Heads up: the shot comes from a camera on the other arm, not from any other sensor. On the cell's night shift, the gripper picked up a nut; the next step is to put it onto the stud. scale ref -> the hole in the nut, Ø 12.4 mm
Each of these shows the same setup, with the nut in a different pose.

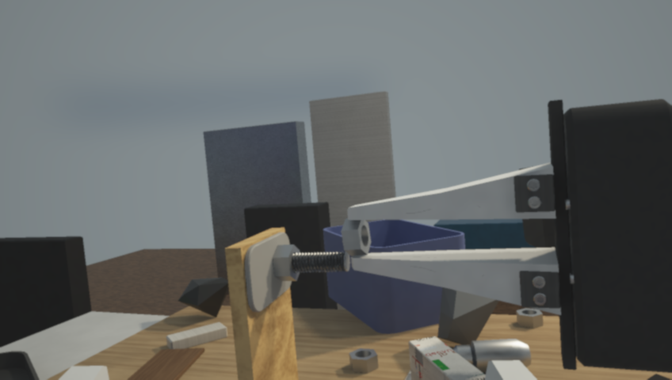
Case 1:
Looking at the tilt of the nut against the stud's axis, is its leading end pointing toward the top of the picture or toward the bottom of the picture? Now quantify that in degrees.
3° down
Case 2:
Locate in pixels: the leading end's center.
(348, 237)
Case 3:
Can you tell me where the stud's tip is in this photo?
(347, 261)
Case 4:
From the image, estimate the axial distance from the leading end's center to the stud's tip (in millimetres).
1

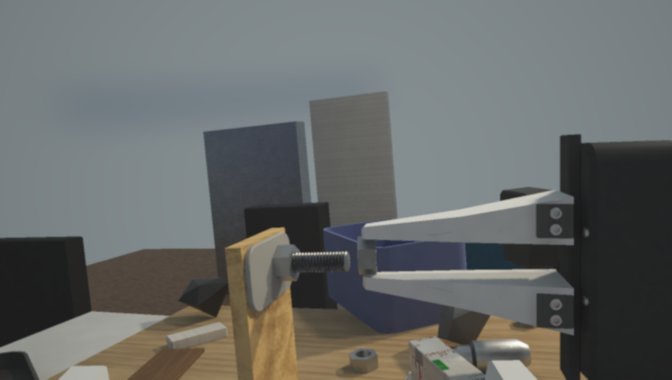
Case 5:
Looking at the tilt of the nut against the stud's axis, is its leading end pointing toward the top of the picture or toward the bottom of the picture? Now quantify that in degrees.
1° up
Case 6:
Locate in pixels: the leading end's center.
(358, 255)
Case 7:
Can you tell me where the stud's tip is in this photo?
(347, 261)
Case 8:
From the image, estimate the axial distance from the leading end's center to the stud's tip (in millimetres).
7

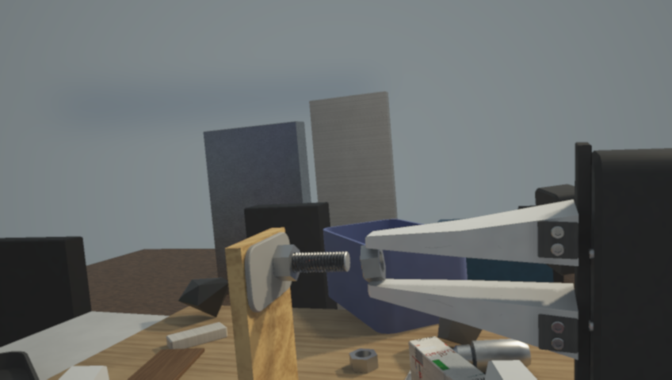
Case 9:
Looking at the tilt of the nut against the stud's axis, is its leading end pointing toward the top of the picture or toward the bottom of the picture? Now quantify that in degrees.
6° down
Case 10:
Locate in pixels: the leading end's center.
(364, 264)
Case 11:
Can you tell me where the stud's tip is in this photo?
(347, 261)
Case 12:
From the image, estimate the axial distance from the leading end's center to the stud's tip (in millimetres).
10

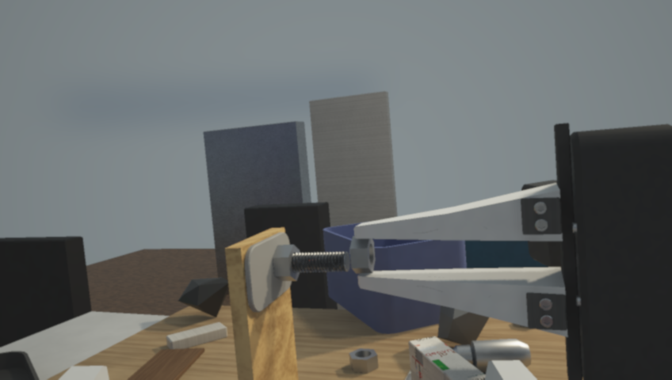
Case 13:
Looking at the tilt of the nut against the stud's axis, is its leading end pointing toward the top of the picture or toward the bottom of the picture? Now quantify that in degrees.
0°
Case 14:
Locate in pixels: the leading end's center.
(354, 254)
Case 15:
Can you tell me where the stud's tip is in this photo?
(347, 261)
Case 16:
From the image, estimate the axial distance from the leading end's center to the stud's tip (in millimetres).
4
